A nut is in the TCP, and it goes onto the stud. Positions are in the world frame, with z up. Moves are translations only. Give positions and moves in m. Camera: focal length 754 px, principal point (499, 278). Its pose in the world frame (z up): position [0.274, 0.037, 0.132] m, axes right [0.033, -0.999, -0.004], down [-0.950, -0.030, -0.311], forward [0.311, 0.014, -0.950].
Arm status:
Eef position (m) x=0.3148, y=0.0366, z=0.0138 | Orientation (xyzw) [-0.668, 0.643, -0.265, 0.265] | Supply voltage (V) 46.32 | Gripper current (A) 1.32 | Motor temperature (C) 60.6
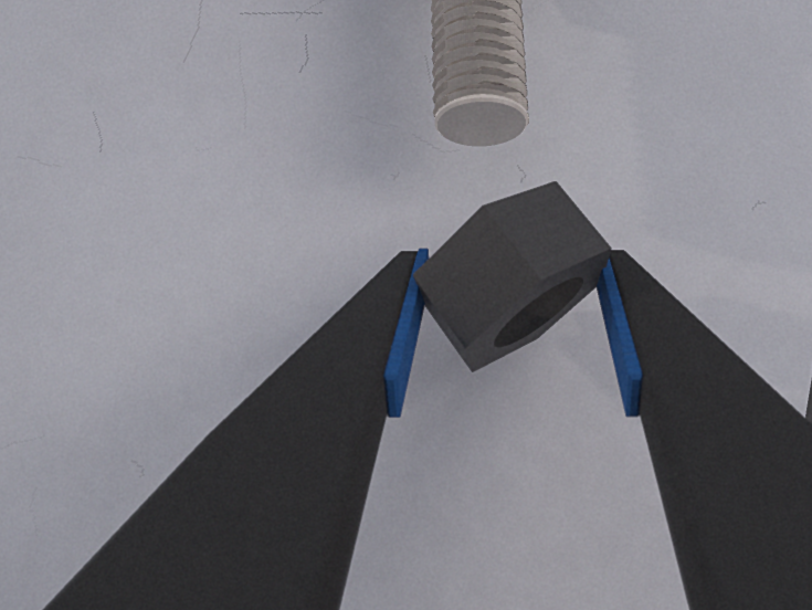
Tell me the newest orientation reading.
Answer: [-0.668, 0.643, -0.265, 0.265]
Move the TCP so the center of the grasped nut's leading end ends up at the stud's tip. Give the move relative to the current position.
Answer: x=0.0205, y=0.0017, z=0.0009
